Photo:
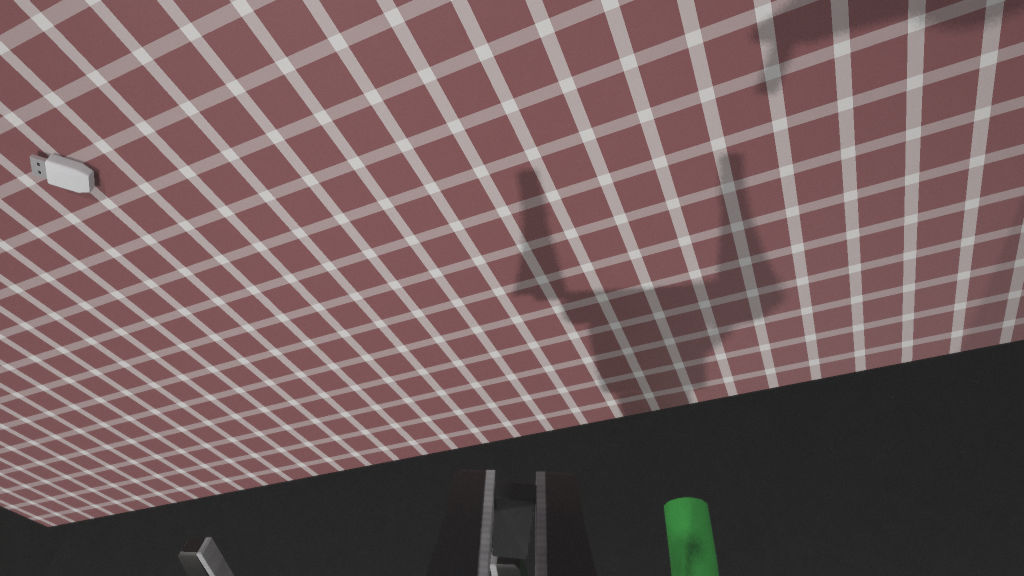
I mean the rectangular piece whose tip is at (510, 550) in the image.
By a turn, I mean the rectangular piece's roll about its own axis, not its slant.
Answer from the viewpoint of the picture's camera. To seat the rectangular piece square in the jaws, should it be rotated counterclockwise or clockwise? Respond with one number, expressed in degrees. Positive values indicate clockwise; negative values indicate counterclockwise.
-3
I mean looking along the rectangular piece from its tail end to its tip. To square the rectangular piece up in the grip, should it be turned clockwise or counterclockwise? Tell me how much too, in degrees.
3 degrees counterclockwise
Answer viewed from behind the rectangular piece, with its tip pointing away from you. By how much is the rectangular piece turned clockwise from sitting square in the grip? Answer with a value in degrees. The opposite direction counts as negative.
3
